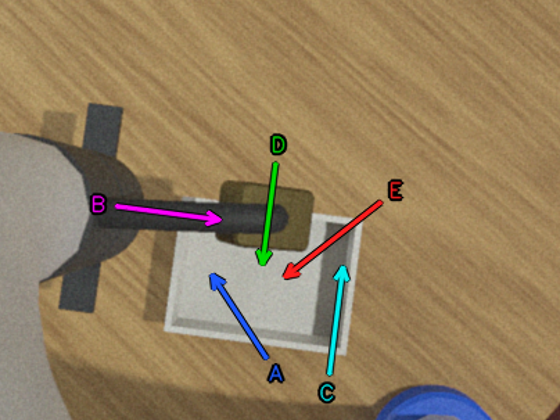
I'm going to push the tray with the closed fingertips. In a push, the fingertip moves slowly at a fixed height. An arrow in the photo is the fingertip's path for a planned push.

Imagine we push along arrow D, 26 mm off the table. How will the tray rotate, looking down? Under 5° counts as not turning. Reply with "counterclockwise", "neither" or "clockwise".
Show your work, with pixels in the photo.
The push goes from (275, 163) to (262, 263).
In the photo, it goes mostly down.
The center of mass is at (264, 271).
The push's line passes through the center of mass.
Pushing down, through the center of mass, slides it with almost no turn.
Answer: neither
